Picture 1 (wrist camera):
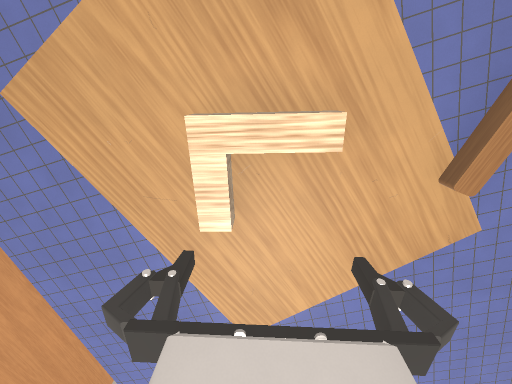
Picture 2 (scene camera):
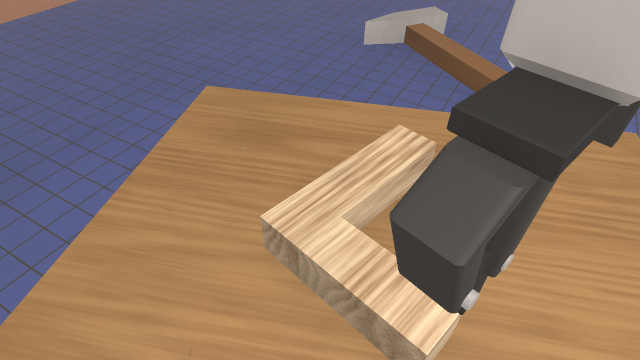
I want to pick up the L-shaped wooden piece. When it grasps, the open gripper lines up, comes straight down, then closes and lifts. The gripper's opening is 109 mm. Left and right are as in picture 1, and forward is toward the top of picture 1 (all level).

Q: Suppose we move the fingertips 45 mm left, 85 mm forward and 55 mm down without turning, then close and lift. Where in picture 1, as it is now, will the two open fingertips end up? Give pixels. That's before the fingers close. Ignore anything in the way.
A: (146, 122) and (286, 126)

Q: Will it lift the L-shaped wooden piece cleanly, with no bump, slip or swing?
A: No.

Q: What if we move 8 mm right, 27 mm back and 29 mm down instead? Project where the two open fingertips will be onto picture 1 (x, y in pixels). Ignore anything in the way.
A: (216, 261) and (345, 267)

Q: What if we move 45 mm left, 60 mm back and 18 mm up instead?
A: (134, 339) and (284, 346)

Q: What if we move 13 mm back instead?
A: (196, 272) and (349, 278)

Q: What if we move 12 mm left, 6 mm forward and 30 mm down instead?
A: (188, 227) and (324, 232)

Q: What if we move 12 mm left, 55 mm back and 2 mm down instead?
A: (187, 312) and (324, 318)

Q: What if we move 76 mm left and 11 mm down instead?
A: (98, 245) and (243, 251)

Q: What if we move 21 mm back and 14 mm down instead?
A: (202, 268) and (341, 274)
